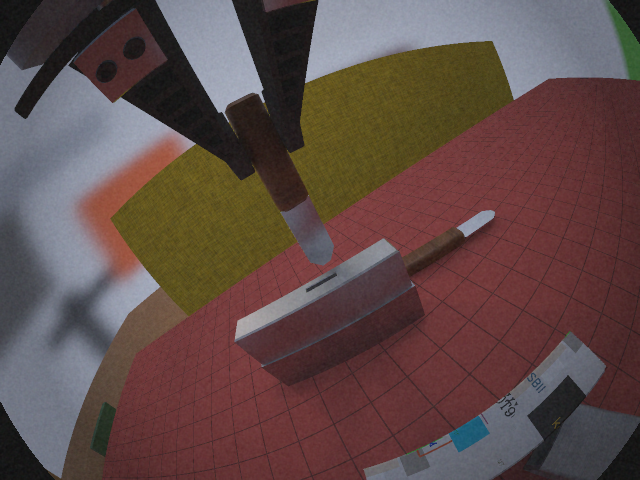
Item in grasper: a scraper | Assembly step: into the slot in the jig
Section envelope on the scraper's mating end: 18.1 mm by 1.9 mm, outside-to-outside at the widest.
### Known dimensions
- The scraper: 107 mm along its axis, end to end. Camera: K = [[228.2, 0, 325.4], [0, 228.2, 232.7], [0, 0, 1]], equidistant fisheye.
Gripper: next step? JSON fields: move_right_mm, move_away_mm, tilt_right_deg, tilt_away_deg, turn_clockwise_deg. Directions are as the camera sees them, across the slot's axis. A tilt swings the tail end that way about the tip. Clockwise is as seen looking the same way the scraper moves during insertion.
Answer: {"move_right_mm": -9.5, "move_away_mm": -14.9, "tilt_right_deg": -2, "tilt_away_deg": 7, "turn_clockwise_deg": 14}
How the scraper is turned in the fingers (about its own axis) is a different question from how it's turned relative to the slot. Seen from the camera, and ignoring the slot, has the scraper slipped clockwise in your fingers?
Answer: No
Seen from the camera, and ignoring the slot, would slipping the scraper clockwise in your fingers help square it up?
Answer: Yes
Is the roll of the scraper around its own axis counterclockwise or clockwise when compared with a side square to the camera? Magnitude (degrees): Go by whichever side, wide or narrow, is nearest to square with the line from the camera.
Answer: counterclockwise, 11.6°
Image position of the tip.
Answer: [326, 262]
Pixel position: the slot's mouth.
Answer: [321, 282]
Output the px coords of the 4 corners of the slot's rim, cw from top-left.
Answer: [306, 288], [335, 272], [336, 275], [307, 292]
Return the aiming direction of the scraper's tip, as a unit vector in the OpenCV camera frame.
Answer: [0.39, 0.77, 0.50]
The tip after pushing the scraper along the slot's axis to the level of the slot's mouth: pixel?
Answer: [326, 262]
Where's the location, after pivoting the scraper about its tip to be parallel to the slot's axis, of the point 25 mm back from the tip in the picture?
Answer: [307, 231]
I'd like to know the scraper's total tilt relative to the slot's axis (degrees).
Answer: 7.0°
